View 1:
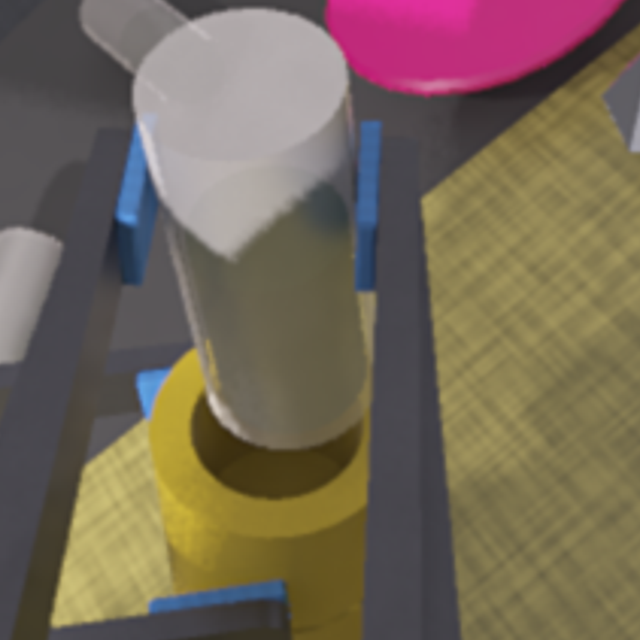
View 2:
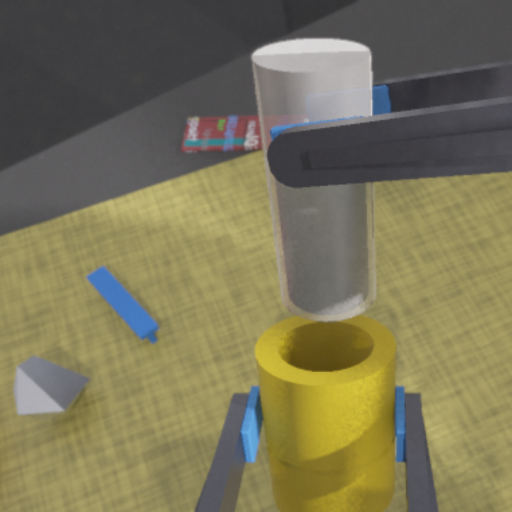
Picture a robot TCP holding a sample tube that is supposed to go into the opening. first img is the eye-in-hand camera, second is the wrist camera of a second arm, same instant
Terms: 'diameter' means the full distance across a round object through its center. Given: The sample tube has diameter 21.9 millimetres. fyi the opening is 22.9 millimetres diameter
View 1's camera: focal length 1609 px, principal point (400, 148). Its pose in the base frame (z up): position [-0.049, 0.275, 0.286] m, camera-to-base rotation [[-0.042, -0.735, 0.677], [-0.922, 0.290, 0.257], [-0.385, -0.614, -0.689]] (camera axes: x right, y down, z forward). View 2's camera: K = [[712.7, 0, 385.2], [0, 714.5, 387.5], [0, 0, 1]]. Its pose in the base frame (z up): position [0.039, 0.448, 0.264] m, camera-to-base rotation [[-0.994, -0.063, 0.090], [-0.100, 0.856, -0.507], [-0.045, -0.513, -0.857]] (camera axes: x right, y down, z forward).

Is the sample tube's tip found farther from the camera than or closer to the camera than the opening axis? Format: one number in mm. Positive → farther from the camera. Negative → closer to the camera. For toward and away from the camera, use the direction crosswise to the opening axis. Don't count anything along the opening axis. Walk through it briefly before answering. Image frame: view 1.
View 1: tip at (294, 378), opening at (277, 423)
View 2: tip at (329, 297), opening at (326, 345)
Let g be the gap along the axis, d the offset away from view 1's camera, and s the offset to the right in view 1
s ≈ 2.5 mm
In view 1 it looks 5.4 mm out along the axis: 0.55 g + 0.84 d - 0.01 s = 5.4
In view 2 it looks 10.9 mm out along the axis: 0.85 g + 0.08 d + 0.52 s = 10.9
Solving: g = 11.4 mm, d = -1.0 mm
Answer: -1.0

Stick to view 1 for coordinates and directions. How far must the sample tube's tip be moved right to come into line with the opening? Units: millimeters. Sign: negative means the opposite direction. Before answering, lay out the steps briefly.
Tip at (294, 378), opening at (277, 423)
Gap along the axis ≈ 11.4 mm
Pushed straight in, it lands at (296, 428)
Its miss has a component of 19.2 px right
Scale that way ≈ 7.65 px/mm
Offset = 19.2 / 7.65 = 2.5 mm
Answer: -2.5
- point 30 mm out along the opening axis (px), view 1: (269, 281)
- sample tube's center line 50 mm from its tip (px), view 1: (243, 100)
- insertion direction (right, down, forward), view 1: [-0.03, 0.68, 0.73]
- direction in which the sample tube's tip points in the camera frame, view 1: [0.06, 0.68, 0.73]
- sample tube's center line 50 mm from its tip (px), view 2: (312, 70)
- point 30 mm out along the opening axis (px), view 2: (319, 225)
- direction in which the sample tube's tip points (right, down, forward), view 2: [0.01, 0.77, 0.64]
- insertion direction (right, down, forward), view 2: [0.00, 0.82, 0.57]
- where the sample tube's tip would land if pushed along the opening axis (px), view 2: (331, 340)

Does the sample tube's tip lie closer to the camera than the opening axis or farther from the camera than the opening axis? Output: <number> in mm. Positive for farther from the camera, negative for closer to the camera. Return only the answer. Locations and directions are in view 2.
+2.3

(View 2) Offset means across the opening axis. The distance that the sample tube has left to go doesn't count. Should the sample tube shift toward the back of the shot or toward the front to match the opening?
Toward the front

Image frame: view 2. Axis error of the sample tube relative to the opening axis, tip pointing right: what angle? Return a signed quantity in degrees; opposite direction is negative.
+1
